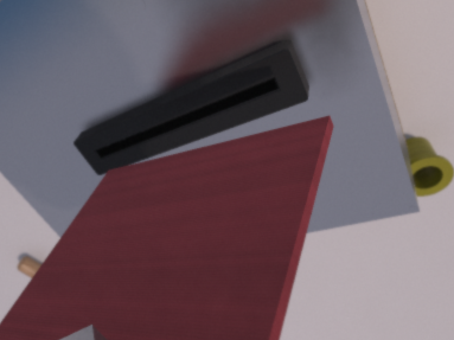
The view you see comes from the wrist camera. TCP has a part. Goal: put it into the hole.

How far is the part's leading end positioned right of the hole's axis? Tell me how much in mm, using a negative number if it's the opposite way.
9.1

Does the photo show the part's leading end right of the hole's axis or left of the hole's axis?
Right

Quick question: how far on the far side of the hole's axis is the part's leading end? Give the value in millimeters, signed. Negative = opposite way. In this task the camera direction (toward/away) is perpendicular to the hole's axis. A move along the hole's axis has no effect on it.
-11.5

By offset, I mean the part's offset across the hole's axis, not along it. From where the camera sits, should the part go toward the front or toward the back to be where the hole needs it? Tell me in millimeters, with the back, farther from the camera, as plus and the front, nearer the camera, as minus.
+11.5 mm

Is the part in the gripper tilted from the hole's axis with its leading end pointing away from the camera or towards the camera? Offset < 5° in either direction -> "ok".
Towards

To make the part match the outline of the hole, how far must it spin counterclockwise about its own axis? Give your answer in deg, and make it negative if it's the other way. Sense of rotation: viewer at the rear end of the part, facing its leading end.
1

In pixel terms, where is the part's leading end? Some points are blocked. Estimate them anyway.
(200, 151)

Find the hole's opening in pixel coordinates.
(174, 124)

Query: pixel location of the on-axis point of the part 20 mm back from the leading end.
(168, 210)

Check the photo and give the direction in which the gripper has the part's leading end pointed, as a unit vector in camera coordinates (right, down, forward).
[0.39, -0.71, 0.58]

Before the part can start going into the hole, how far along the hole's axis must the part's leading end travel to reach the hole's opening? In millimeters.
22.1 mm

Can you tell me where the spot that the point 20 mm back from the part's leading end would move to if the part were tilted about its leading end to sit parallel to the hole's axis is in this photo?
(179, 206)

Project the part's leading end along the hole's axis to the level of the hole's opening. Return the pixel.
(218, 106)

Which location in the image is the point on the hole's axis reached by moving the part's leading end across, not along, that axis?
(152, 169)
